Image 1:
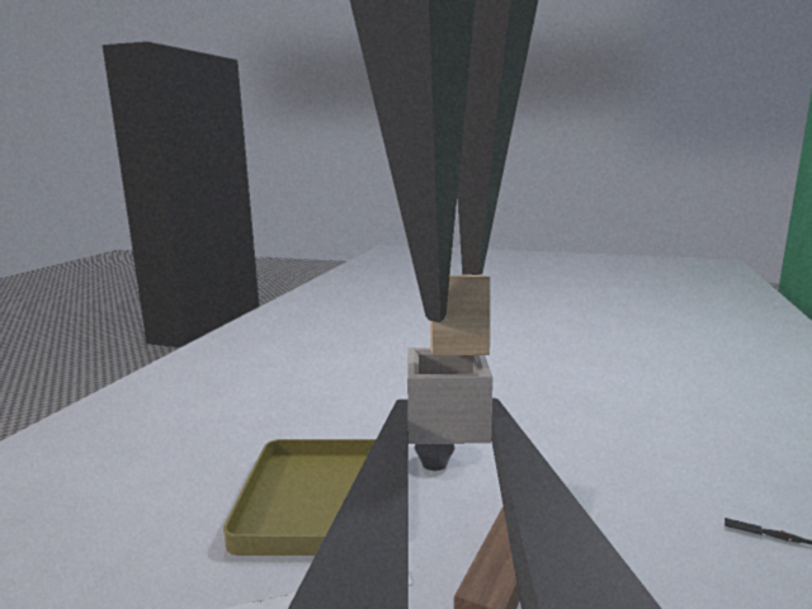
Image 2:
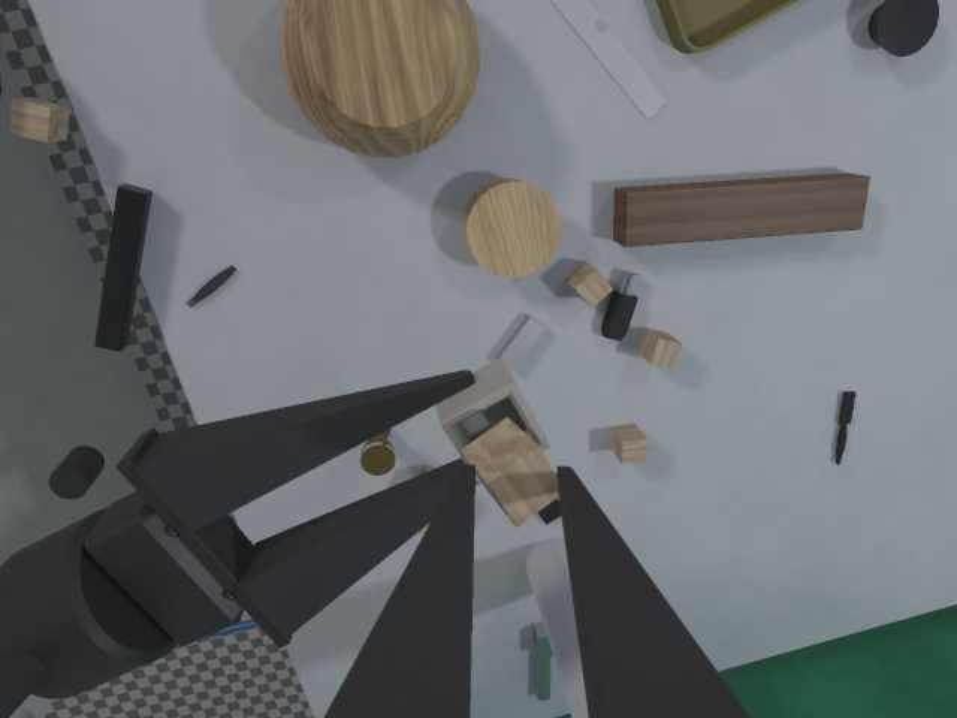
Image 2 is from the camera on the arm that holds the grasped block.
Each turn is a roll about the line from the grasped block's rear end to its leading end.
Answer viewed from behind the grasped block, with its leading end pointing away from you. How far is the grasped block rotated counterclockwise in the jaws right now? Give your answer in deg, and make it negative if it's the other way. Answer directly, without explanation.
32

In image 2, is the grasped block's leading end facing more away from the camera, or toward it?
away
